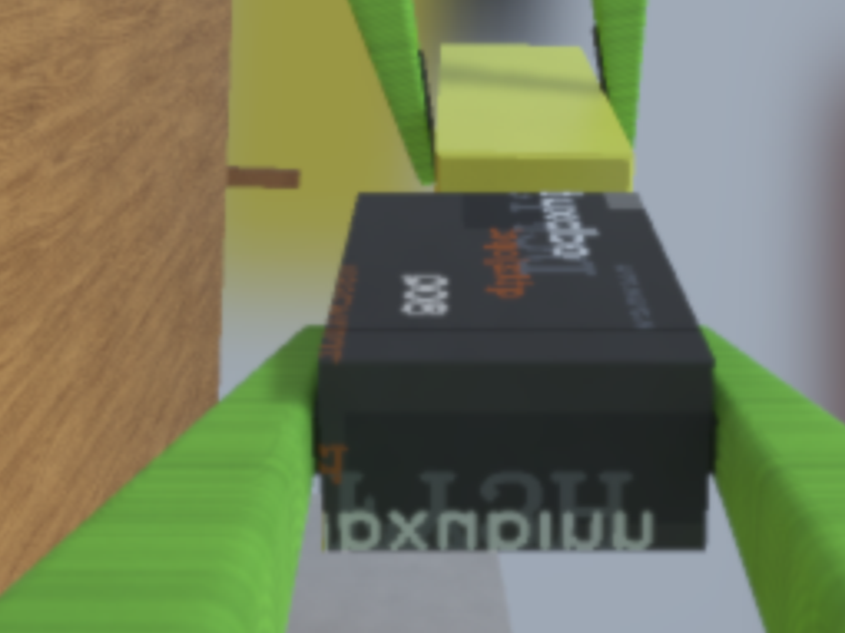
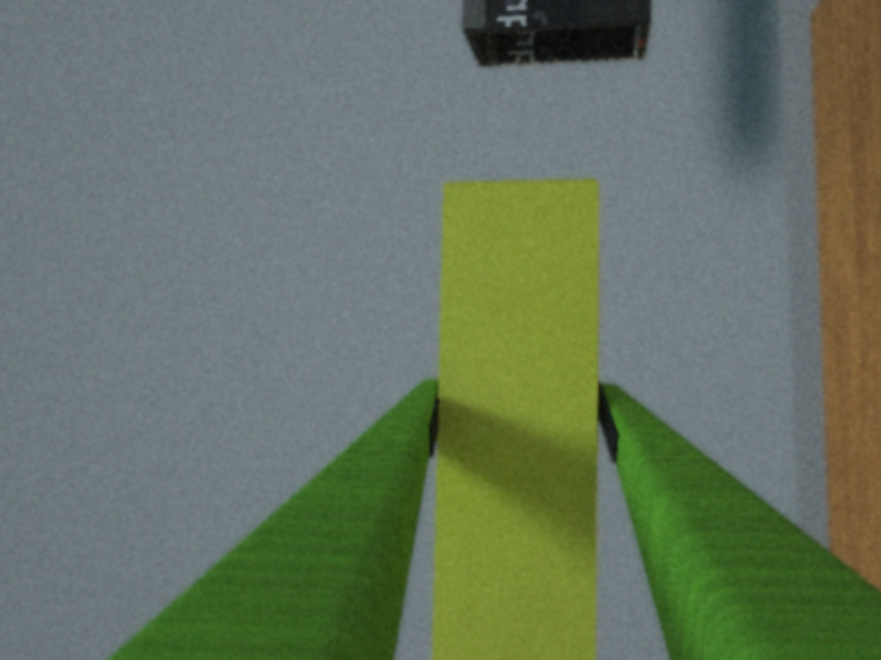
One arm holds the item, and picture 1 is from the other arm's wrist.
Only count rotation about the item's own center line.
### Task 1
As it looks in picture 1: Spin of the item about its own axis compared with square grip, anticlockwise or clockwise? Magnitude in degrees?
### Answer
9.4 degrees clockwise
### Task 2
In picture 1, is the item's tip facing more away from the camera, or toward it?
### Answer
toward
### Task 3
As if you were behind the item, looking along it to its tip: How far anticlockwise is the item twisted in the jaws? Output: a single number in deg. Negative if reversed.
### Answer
9.4
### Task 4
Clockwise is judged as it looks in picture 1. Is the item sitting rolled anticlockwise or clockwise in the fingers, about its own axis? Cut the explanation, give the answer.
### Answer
clockwise
